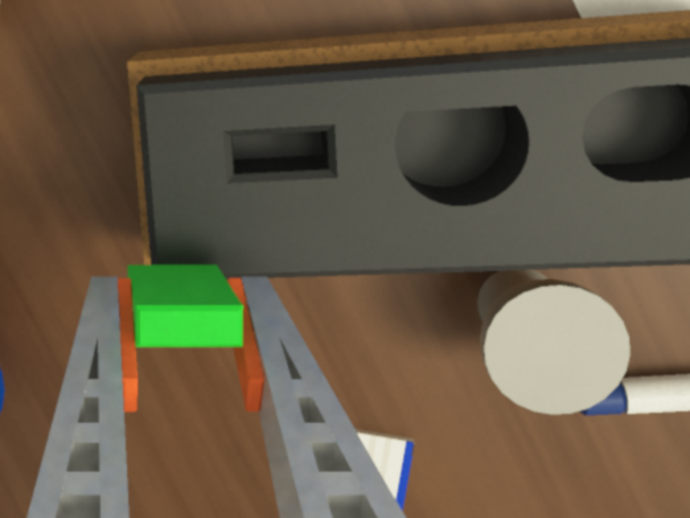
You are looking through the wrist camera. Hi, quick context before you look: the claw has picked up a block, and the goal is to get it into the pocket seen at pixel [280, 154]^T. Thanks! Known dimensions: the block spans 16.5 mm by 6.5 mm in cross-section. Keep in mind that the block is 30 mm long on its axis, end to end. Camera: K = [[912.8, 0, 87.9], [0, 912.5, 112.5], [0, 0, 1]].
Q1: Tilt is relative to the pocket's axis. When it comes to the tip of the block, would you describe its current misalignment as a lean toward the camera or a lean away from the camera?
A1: Away
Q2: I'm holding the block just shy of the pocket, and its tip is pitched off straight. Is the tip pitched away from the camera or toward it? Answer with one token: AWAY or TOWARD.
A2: AWAY
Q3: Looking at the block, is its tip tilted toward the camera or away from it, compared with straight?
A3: away
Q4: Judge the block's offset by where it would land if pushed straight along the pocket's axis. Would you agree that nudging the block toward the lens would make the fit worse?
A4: No
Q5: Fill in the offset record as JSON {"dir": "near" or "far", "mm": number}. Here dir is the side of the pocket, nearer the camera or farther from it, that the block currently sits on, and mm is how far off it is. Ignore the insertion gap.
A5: {"dir": "far", "mm": 24.8}
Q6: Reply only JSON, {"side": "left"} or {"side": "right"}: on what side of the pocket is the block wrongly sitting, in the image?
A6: {"side": "left"}
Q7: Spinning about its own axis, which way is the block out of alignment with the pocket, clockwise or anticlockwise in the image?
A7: It's out clockwise.
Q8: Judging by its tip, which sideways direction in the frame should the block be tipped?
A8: Right
